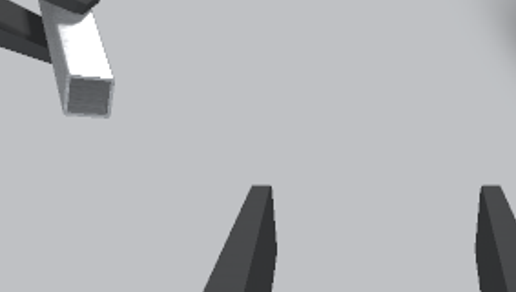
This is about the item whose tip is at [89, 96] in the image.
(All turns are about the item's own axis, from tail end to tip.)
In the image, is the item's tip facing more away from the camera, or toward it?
toward

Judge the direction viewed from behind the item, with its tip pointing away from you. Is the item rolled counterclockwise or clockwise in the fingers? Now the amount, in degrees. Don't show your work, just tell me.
11° clockwise
